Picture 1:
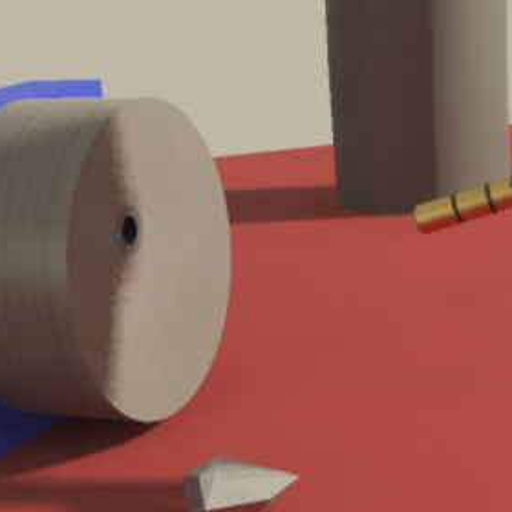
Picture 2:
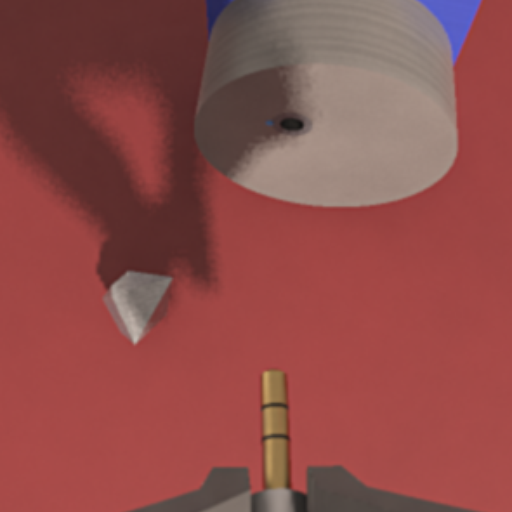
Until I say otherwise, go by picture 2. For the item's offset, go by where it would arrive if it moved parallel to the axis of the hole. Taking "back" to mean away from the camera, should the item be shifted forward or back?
back
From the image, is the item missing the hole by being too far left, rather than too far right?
No
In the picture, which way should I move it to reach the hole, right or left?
left
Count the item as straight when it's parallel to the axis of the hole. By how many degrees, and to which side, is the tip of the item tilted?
7° to the left
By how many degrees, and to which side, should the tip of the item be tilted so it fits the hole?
7° to the right
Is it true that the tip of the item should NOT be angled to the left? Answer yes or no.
yes
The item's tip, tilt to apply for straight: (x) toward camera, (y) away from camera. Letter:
x
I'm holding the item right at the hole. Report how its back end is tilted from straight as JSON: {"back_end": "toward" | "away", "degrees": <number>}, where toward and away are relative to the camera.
{"back_end": "toward", "degrees": 16}
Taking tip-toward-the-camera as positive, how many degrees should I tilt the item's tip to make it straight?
16 degrees
